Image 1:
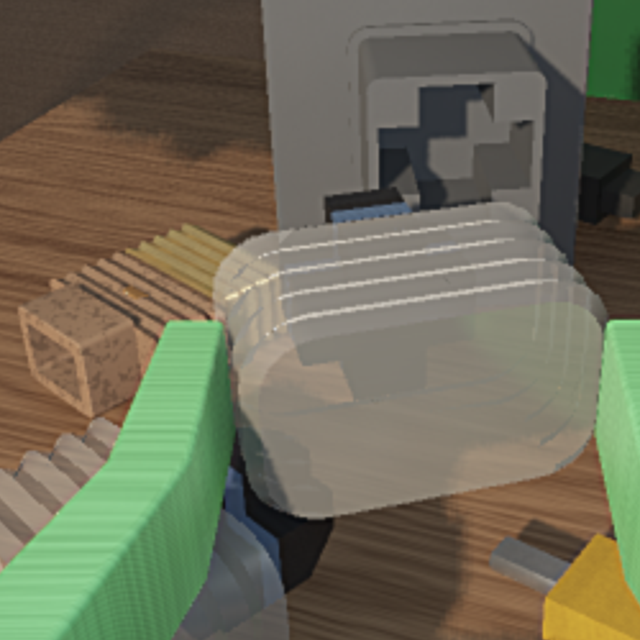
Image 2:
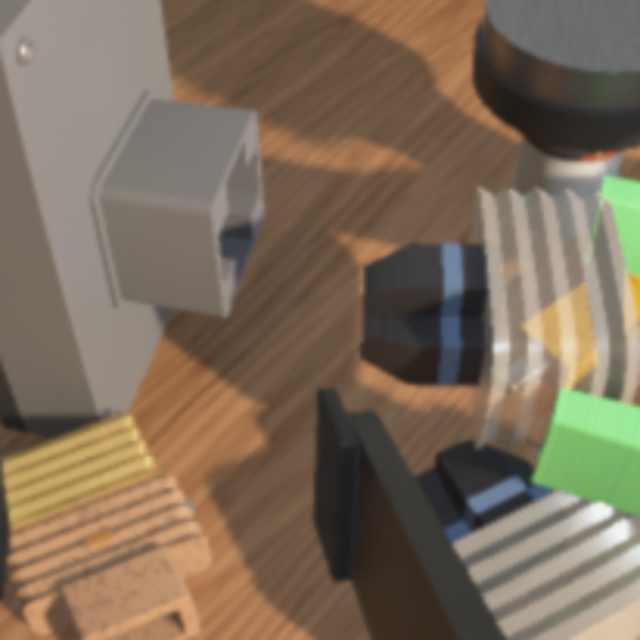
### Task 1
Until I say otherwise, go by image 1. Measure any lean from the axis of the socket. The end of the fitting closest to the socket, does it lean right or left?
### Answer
It leans left.
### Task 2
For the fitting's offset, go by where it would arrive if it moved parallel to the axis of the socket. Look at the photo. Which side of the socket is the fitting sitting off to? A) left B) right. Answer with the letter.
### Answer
A
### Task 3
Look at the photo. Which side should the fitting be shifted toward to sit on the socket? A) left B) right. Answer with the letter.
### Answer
B
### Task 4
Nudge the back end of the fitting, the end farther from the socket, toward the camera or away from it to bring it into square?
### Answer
Toward the camera
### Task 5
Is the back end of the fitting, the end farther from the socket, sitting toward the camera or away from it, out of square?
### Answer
Away from it
